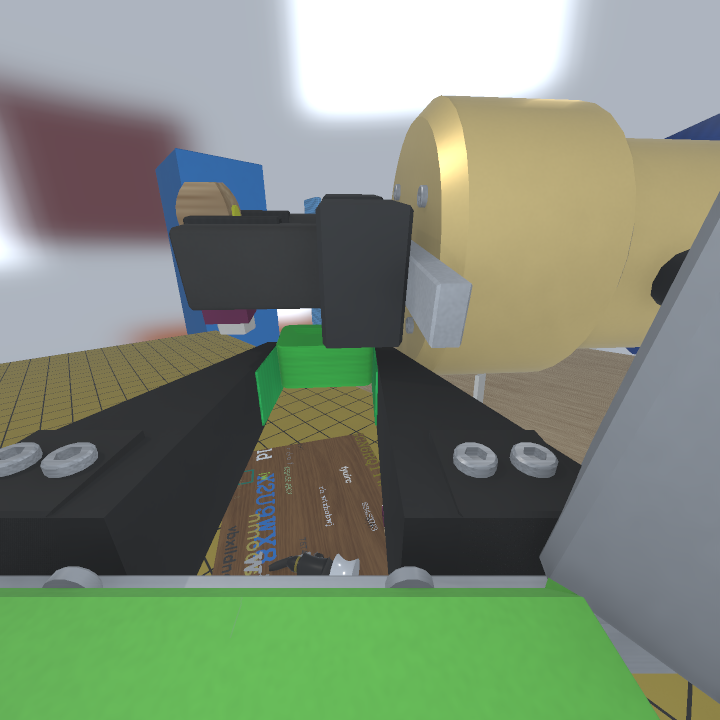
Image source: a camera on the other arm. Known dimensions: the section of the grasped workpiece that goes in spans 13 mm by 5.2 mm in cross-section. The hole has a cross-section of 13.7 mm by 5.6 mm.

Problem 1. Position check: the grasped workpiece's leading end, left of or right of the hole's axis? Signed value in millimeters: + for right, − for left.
-25.7
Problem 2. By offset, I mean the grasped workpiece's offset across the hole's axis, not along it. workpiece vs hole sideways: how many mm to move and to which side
25.7 mm, right
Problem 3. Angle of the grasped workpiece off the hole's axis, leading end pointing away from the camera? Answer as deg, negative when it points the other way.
1
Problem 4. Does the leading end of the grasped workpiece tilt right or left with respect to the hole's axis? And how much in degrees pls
0 degrees
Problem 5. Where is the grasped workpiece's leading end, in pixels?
(235, 331)
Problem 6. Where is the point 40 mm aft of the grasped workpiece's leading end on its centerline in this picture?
(208, 202)
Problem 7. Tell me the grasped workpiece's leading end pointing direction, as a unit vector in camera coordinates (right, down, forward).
[-0.01, 0.87, 0.50]
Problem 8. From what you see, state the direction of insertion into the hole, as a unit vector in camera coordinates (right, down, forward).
[-0.01, 0.87, 0.49]
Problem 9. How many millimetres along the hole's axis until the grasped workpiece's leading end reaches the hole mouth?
0.8 mm
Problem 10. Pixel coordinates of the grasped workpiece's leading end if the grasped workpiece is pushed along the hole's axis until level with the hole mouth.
(235, 333)
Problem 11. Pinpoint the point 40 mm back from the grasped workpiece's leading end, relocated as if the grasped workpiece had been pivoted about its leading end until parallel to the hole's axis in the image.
(209, 202)
